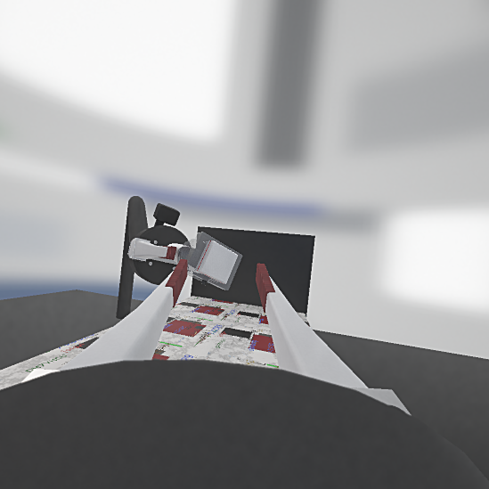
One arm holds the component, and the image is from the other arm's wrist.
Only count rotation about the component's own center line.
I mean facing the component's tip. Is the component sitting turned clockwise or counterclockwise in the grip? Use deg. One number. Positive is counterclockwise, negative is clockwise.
-13
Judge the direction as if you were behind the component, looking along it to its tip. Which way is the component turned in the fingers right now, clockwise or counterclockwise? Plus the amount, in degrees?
13° counterclockwise
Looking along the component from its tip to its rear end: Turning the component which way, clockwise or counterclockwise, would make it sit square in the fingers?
counterclockwise
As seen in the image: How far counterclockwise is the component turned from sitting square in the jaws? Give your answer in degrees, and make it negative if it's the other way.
-13
